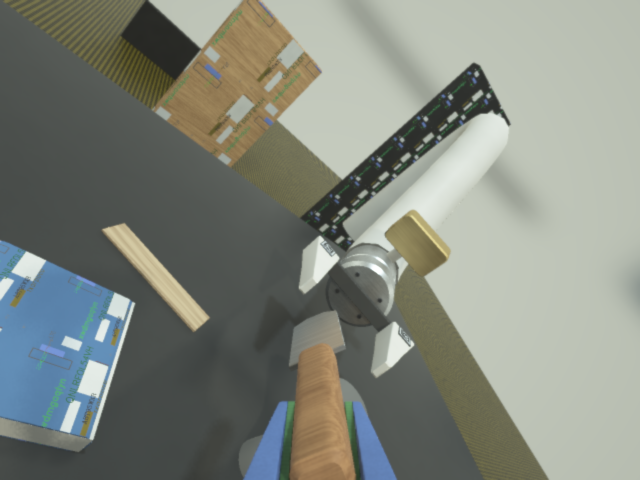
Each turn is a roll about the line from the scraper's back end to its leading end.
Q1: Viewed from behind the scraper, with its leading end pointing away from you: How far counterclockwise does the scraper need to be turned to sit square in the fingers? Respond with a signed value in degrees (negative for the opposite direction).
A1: -22.5
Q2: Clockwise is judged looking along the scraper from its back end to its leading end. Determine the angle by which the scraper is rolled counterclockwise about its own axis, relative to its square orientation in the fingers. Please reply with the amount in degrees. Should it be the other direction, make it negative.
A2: 22.5
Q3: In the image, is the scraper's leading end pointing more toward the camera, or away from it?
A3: Away
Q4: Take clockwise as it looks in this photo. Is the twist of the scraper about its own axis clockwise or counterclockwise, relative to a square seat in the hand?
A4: Counterclockwise
